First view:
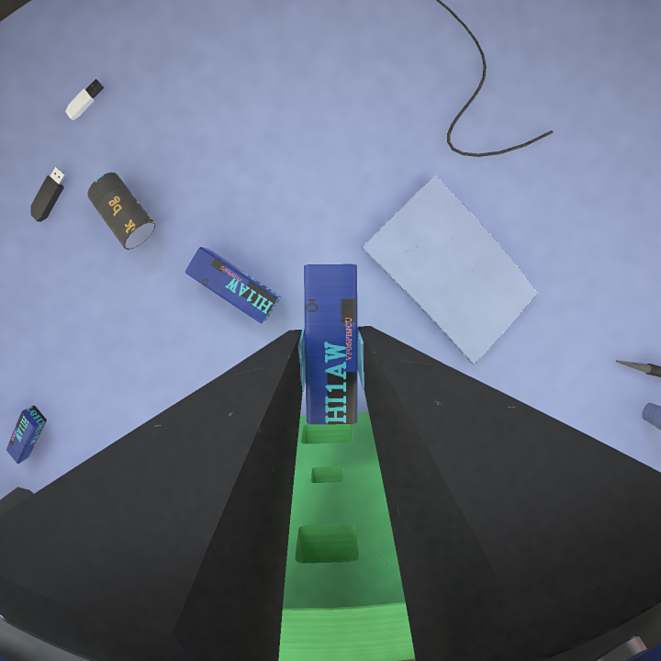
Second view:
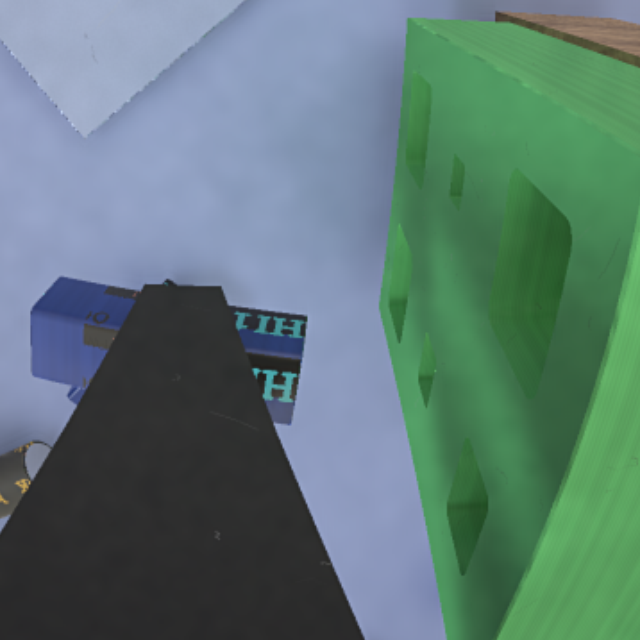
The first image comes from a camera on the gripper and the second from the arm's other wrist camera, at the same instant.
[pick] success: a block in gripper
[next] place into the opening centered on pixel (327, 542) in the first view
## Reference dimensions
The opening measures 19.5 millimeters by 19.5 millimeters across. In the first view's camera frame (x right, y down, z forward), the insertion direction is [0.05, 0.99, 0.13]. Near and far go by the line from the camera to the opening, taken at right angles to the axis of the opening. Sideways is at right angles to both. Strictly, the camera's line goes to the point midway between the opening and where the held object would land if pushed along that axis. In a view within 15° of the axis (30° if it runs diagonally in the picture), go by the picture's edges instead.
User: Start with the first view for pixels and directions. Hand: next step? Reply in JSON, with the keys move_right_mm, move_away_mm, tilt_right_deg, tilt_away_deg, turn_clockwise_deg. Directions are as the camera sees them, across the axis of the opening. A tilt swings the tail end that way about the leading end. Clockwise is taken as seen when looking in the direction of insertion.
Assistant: {"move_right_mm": -4.3, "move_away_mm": -39.0, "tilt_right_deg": -3, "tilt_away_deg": -4, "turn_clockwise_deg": 0}

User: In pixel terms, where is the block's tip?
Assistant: [331, 417]

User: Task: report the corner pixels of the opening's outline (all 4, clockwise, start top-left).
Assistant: [298, 525], [355, 523], [359, 560], [294, 563]

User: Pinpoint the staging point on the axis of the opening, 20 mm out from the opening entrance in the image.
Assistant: [323, 493]

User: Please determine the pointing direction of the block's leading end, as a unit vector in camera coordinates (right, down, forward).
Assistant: [0.01, 1.00, 0.05]

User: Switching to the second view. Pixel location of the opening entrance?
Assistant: [465, 506]

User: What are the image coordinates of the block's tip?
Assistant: [299, 369]

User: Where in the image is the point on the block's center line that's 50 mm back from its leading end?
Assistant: [75, 331]

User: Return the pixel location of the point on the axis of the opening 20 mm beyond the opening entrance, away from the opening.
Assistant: [351, 508]

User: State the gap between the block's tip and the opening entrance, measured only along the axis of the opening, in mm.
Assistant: 29.2 mm

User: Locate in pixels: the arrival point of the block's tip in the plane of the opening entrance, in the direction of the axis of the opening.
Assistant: [433, 372]

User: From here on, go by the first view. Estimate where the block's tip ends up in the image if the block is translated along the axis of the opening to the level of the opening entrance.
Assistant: [335, 481]

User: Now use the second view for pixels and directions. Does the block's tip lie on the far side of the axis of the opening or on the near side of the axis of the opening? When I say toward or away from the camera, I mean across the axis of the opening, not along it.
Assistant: far side
